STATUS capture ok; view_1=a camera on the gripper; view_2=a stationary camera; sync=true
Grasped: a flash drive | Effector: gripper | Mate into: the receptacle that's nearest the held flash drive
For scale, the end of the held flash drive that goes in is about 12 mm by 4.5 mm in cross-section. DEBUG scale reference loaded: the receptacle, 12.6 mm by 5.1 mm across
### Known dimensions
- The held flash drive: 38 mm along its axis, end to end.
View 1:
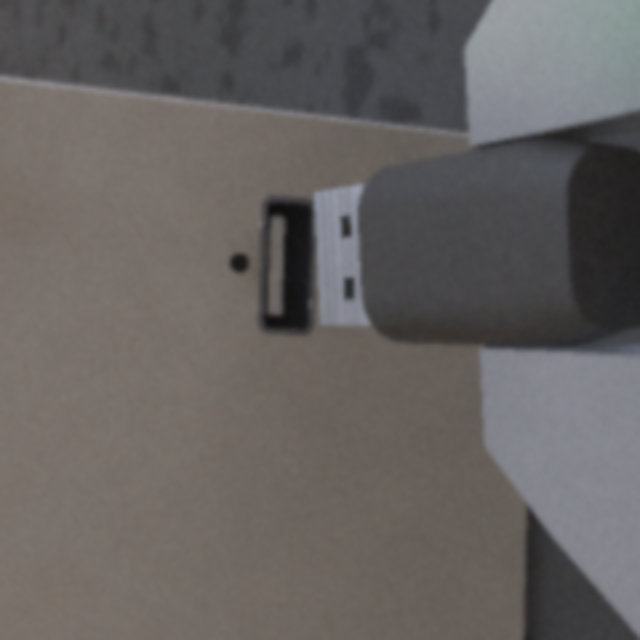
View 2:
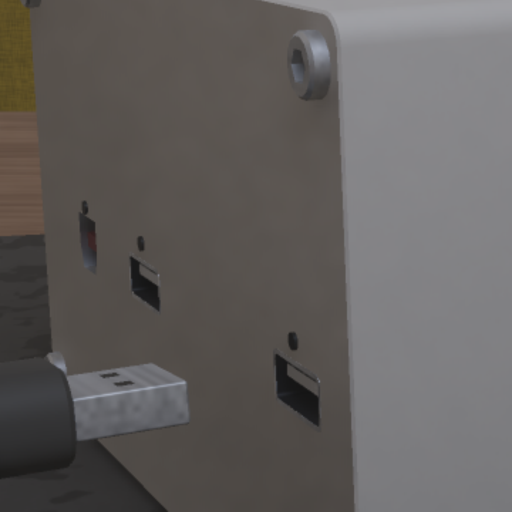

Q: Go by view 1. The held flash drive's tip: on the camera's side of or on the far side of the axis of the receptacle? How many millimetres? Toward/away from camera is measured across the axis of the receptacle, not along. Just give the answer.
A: 1.9 mm to the camera's side
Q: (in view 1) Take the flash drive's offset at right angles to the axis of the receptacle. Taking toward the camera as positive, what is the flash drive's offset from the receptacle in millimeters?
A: 1.9 mm
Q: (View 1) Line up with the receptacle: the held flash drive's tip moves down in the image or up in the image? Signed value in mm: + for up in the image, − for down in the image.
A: -0.3
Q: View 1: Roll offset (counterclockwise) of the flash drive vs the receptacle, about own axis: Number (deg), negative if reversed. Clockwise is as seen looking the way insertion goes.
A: 5.2
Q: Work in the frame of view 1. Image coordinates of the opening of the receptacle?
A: (288, 265)
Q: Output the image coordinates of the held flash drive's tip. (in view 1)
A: (338, 258)
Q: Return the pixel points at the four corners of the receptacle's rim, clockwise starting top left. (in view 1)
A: (266, 200), (312, 204), (309, 330), (262, 328)
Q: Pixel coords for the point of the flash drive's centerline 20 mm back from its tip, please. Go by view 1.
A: (463, 249)
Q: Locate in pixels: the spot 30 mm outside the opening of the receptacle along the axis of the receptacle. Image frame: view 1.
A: (456, 254)
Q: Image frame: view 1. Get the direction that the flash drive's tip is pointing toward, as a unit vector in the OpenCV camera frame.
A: [-0.50, 0.01, 0.86]
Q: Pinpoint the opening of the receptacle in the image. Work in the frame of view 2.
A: (296, 389)
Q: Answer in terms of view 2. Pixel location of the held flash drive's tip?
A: (171, 392)
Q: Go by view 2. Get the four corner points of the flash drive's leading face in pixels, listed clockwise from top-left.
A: (153, 362), (187, 380), (191, 424), (156, 403)
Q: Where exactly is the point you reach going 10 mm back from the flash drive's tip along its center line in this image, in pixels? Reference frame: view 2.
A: (77, 407)
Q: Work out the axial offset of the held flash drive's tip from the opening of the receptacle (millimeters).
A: 13.9
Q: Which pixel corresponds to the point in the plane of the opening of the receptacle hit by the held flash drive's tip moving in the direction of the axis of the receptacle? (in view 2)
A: (296, 372)
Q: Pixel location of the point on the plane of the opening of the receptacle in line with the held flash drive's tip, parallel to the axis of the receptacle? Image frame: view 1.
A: (270, 263)
